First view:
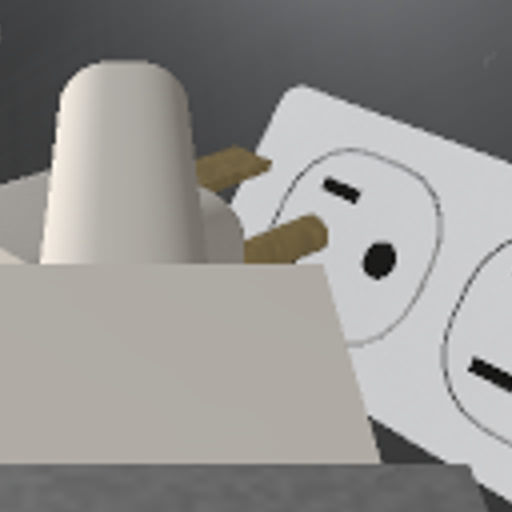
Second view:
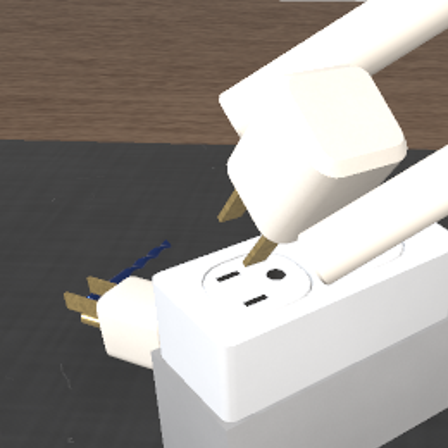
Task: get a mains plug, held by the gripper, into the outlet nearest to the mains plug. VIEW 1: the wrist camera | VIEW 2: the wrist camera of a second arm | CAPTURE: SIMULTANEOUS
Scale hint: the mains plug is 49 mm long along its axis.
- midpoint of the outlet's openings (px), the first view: (347, 244)
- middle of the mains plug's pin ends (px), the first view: (282, 215)
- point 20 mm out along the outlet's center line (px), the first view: (255, 201)
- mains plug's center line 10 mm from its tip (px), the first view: (225, 238)
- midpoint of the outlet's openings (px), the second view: (257, 281)
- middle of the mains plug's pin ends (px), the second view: (257, 234)
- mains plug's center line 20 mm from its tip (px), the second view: (289, 190)
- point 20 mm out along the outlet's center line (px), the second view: (257, 214)
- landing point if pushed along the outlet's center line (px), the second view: (258, 282)
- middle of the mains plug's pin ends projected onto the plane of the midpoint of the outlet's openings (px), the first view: (347, 245)

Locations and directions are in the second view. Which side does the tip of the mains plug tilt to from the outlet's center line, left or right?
left

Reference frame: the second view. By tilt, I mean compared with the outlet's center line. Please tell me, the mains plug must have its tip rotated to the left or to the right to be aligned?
To the right.

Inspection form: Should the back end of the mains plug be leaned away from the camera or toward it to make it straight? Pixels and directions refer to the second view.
The back end should be leaned 26° away from the camera.

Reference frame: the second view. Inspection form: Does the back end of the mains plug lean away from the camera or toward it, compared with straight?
The back end leans 26° toward the camera.
